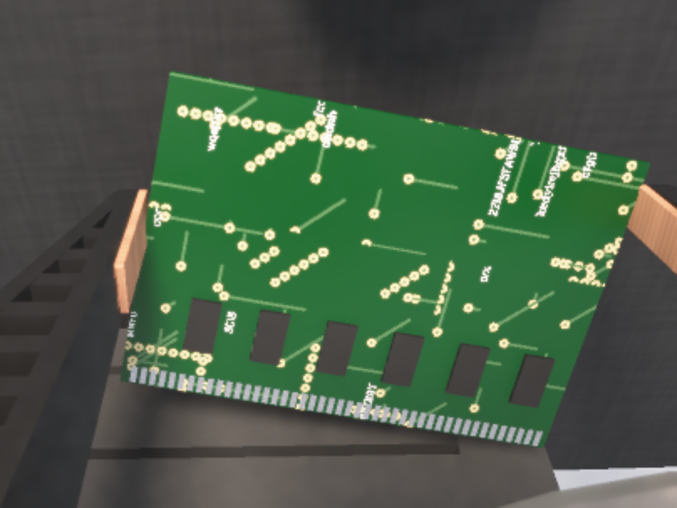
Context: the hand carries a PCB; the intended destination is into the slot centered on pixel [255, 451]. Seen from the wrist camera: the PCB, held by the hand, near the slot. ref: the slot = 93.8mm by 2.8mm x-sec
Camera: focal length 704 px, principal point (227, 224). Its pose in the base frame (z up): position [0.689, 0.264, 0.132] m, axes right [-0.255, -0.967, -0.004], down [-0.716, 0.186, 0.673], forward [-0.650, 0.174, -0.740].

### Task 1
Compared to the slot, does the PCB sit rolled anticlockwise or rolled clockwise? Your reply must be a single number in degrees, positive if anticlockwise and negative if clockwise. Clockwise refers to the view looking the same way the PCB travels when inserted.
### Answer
-0.8
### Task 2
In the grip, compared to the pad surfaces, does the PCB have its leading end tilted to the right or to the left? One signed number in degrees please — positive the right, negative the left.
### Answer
-11.7
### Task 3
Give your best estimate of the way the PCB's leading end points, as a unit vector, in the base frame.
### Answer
[-0.82, 0.41, 0.41]
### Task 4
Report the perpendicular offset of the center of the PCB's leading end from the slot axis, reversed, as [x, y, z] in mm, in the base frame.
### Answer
[3.8, 16.9, -1.1]
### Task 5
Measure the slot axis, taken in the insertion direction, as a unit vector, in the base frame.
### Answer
[-0.98, 0.22, 0.00]
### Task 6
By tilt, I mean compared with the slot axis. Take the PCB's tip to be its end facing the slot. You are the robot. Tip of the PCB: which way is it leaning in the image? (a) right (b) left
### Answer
b
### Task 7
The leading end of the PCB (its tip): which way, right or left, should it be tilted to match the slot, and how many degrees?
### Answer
Right, 10.0°
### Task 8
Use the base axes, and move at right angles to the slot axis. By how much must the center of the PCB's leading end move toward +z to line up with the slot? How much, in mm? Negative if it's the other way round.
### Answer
-1.1
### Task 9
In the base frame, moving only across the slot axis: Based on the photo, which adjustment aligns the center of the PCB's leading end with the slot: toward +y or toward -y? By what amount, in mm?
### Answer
+y, 16.9 mm
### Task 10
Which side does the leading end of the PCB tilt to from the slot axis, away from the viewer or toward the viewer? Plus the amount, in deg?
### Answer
toward, 26.1°
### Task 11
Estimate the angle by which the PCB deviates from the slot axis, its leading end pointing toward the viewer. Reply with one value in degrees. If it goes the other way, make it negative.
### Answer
26.1
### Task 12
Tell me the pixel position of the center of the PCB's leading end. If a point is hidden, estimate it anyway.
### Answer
(335, 413)
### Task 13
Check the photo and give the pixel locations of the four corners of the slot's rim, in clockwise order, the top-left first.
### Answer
(60, 449), (452, 443), (455, 454), (58, 460)
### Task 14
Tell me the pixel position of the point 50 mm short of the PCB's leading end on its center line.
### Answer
(395, 191)
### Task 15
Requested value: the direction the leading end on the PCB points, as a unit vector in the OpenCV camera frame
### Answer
[-0.19, 0.94, 0.30]
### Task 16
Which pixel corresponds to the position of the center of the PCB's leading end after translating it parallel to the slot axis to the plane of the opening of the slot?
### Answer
(330, 454)
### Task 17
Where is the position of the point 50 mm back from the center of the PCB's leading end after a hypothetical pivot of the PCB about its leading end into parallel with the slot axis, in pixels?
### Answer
(354, 245)
